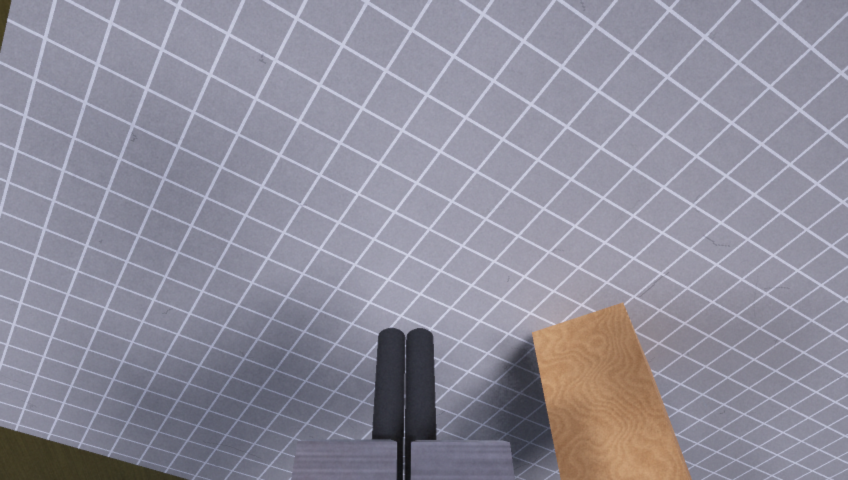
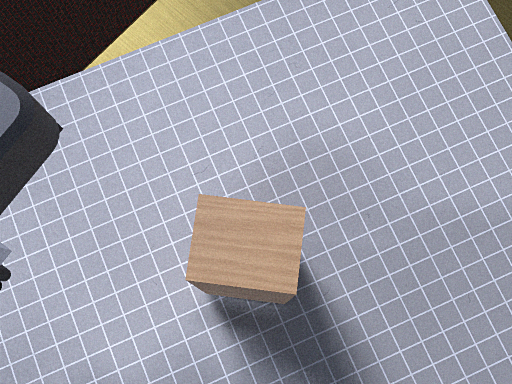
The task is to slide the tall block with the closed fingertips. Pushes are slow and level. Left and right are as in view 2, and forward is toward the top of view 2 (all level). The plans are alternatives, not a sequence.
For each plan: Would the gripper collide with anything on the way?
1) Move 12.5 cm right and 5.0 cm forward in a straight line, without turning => Yes
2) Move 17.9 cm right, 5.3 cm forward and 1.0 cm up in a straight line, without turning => Yes
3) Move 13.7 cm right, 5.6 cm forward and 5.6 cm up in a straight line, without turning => No
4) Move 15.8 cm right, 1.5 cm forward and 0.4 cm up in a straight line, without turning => Yes
